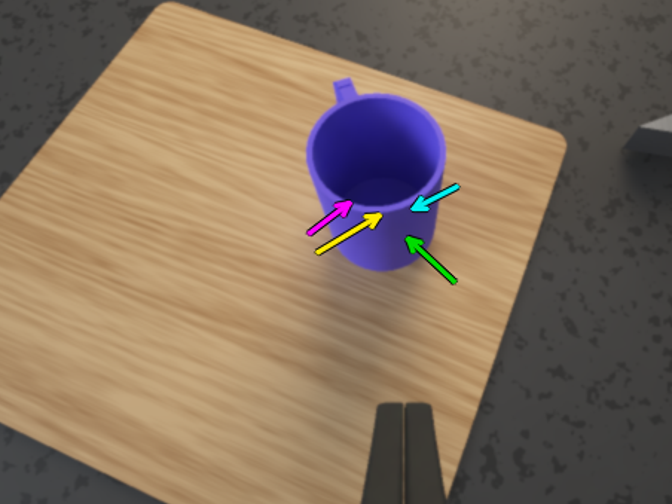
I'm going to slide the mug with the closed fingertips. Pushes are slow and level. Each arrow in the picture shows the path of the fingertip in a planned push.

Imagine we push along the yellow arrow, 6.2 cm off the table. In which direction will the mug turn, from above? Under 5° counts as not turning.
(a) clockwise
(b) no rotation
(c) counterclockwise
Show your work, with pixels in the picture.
The push goes from (317, 252) to (379, 215).
In the picture, it goes mostly right.
The center of mass is at (377, 189). Projected to the push's height, it's at (376, 173).
The push's line passes below the center of mass.
Pushing right, below the center of mass, turns it counterclockwise.
Answer: c
